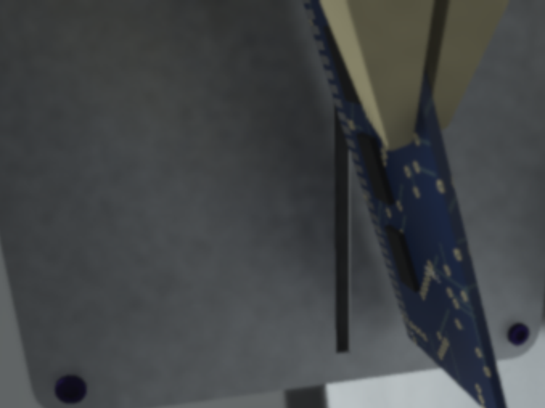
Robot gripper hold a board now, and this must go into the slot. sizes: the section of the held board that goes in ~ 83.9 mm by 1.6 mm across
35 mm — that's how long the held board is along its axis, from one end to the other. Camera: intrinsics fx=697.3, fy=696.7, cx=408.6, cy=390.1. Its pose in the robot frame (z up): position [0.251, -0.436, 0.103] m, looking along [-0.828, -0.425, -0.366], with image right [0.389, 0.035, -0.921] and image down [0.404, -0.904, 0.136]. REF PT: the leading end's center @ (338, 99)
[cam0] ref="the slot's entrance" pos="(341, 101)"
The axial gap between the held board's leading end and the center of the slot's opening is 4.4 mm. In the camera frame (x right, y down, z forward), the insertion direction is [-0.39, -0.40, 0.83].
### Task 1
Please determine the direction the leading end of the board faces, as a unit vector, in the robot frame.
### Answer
[-1.00, 0.02, -0.01]
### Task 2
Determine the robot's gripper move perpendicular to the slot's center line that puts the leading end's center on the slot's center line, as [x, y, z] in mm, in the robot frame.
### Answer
[0.0, -0.5, -2.0]
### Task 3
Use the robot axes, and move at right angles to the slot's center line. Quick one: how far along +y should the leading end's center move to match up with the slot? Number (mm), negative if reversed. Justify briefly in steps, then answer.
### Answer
Move toward the bottom of the picture ≈ 0.2 mm, along [0.00, -0.99, 0.16]
Move to the far side ≈ 2.0 mm, along [0.00, -0.16, -0.99]
y: 0.2 × -0.99 + 2.0 × -0.16 = -0.5 mm
Answer: -0.5
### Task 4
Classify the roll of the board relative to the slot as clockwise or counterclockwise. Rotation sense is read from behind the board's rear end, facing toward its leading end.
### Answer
Counterclockwise
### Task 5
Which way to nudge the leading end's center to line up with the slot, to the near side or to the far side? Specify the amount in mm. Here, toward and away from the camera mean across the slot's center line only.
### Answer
Far side, 2.0 mm
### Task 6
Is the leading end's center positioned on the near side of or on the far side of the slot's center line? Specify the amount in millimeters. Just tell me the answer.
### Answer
Near side, 2.0 mm
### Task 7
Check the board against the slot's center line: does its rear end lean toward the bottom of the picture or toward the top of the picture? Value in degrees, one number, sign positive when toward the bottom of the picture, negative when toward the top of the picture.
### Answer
1
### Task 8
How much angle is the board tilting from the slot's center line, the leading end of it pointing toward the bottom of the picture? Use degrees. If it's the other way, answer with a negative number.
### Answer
-1
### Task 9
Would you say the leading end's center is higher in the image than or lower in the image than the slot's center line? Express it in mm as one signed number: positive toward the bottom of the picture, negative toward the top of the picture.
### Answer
-0.2
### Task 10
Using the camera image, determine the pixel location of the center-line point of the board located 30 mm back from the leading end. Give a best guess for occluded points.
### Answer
(415, 121)
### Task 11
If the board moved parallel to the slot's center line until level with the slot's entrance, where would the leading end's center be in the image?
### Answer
(329, 98)
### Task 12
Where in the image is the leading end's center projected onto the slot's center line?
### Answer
(350, 103)
